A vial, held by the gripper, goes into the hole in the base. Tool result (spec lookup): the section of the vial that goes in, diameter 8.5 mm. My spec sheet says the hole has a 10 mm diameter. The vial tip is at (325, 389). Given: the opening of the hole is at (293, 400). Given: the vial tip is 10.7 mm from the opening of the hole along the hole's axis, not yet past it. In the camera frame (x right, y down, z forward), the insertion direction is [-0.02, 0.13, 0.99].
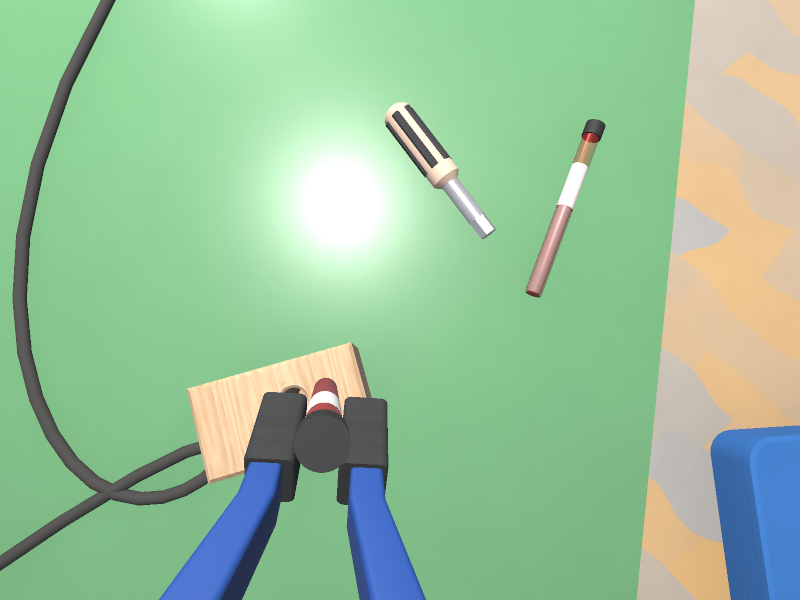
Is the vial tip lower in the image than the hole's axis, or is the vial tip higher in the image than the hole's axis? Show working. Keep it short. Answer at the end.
Tip at (325, 389), hole at (293, 400)
Gap along the axis ≈ 10.7 mm
Pushed straight in, it lands at (328, 388)
Its miss has a component of 12.6 px toward the top of the picture
Scale that way ≈ 2.62 px/mm
Offset = 12.6 / 2.62 = 4.8 mm
Answer: Higher
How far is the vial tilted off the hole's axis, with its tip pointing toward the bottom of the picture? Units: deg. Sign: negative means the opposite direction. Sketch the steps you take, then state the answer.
Tip at (325, 389)
50 mm back along its center line: (324, 407)
If it were straight, that would be at (305, 395)
The difference has a component of 11.8 px toward the bottom of the picture
At about 3.73 px/mm, that's 11.8 / 3.73 = 3.2 mm
Its tail end leans asin(3.2 / 50) = 4° that way, so its tip points toward the top of the picture
Answer: -4
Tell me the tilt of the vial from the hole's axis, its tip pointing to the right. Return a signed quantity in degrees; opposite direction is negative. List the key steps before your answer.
Tip at (325, 389)
50 mm back along its center line: (324, 407)
If it were straight, that would be at (305, 395)
The difference has a component of 19.3 px to the right
At about 3.68 px/mm, that's 19.3 / 3.68 = 5.2 mm
Its tail end leans asin(5.2 / 50) = 6° that way, so its tip points to the left
Answer: -6
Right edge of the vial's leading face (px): (336, 388)
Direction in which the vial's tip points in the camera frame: [-0.12, 0.07, 0.99]
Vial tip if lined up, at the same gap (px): (288, 402)
